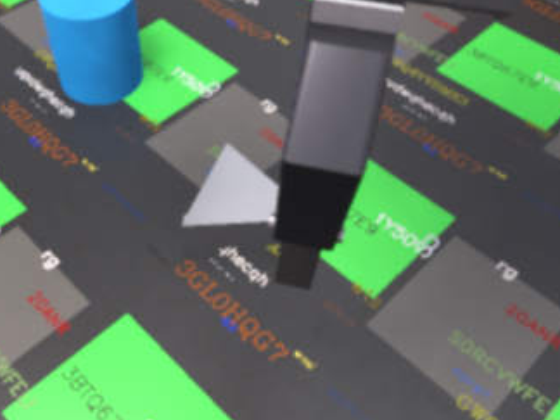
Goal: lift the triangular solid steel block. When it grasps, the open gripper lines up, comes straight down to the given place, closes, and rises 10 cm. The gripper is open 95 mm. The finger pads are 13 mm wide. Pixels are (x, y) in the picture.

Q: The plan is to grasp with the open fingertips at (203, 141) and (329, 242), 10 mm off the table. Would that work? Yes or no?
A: Yes
